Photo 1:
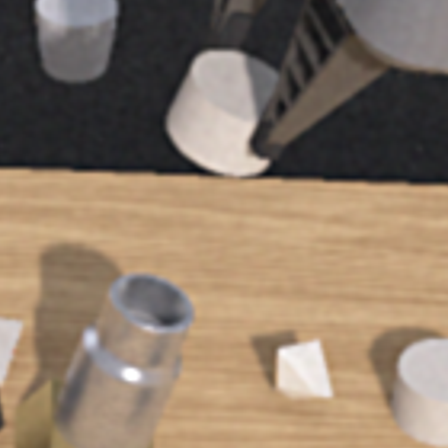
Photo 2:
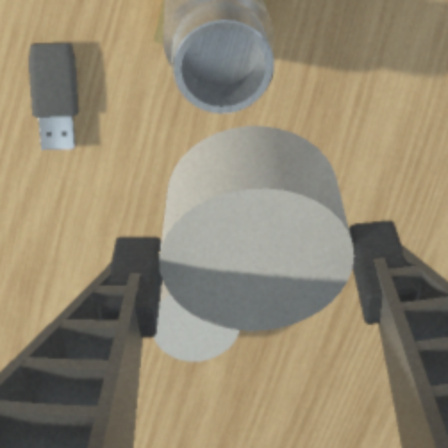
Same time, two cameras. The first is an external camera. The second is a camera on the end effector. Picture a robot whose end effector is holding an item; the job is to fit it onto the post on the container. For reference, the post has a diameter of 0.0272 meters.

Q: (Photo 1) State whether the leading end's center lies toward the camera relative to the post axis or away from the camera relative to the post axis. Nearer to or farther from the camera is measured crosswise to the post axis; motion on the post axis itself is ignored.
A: away
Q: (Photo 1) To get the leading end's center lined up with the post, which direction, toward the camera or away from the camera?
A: toward
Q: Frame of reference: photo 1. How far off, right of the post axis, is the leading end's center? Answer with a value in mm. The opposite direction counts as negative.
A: -1
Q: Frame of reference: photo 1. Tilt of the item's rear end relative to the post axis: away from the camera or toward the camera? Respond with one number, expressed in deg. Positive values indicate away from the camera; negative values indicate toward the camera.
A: -2
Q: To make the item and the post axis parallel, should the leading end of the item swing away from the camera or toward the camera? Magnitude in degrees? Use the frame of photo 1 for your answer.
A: toward, 2 deg
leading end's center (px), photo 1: (218, 138)
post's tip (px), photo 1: (153, 301)
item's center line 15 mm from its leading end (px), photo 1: (238, 98)
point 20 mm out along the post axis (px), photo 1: (173, 251)
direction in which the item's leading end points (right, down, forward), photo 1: [-0.31, 0.66, 0.68]
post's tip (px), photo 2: (223, 68)
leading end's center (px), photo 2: (253, 197)
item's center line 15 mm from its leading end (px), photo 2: (256, 249)
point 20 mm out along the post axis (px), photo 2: (228, 101)
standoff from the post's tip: 61 mm
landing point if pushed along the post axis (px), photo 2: (229, 69)
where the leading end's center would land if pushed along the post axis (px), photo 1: (152, 297)
